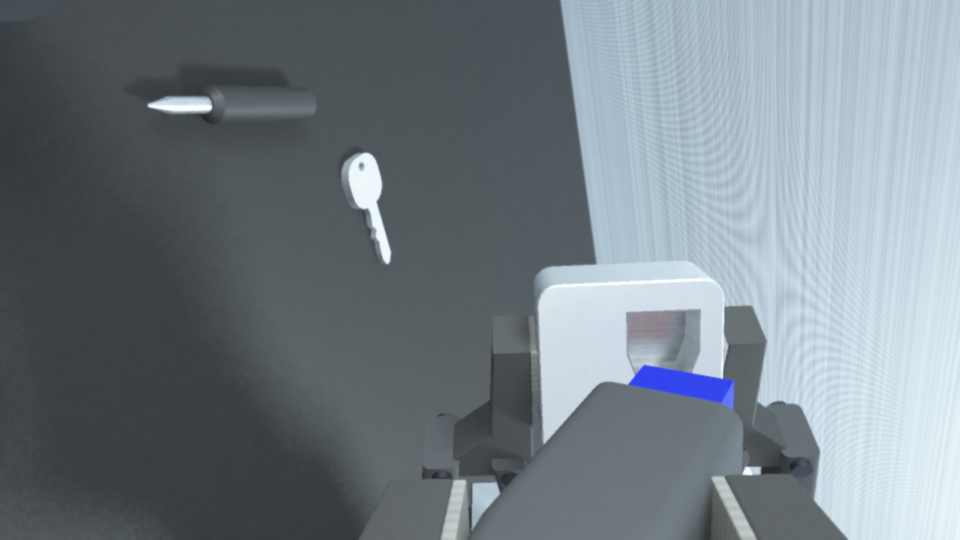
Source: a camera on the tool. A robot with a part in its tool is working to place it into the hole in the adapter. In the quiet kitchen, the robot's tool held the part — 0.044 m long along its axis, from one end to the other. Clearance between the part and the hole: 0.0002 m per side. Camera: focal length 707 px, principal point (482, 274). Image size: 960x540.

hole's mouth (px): (663, 346)
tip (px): (687, 411)
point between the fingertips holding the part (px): (587, 520)
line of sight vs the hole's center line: 22°
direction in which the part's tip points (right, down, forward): [0.53, -0.33, 0.78]
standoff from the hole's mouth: 0.0313 m
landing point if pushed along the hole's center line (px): (645, 341)
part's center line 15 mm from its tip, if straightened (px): (719, 464)
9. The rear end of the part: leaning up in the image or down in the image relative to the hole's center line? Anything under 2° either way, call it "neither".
down
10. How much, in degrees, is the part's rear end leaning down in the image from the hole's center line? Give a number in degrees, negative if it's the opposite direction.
+8
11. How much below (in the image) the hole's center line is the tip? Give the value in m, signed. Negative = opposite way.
-0.0009
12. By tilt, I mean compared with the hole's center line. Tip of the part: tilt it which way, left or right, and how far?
30° to the left
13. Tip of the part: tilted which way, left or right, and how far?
30° to the right
